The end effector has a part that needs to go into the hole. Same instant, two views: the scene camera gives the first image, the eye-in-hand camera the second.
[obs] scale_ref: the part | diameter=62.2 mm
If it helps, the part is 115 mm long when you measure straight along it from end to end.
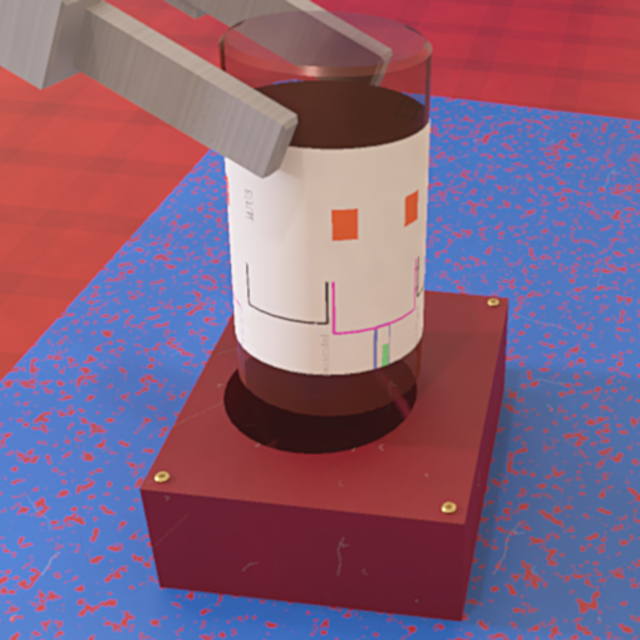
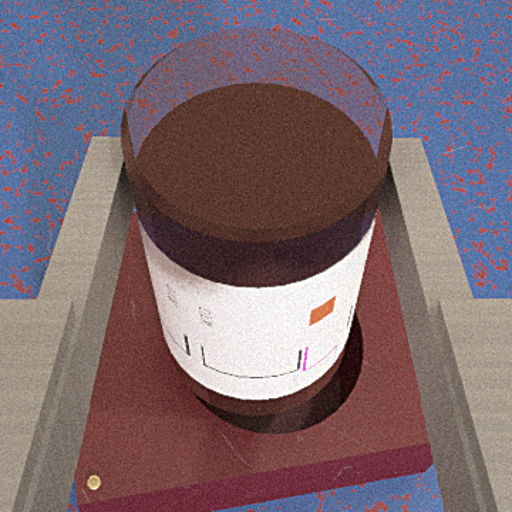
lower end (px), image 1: (330, 369)
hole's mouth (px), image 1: (321, 391)
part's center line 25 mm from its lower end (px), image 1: (329, 305)
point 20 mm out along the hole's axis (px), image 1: (317, 344)
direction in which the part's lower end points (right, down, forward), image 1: [-0.07, 0.85, 0.53]
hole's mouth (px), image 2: (270, 338)
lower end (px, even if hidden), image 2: (256, 327)
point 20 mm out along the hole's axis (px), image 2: (277, 314)
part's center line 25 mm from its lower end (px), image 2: (256, 295)
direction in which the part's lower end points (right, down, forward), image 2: [-0.02, 0.58, 0.82]
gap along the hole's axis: 6 mm
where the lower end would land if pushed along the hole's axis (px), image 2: (254, 334)
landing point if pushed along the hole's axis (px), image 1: (331, 382)

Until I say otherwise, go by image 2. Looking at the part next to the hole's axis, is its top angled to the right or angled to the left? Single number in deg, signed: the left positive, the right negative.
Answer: 6

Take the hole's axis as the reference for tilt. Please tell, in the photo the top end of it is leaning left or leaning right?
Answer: left

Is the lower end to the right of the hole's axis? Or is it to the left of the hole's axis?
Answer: left

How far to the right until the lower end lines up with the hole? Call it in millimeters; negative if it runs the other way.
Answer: 6

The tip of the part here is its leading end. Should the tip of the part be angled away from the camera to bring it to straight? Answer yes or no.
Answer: no

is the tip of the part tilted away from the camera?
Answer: yes
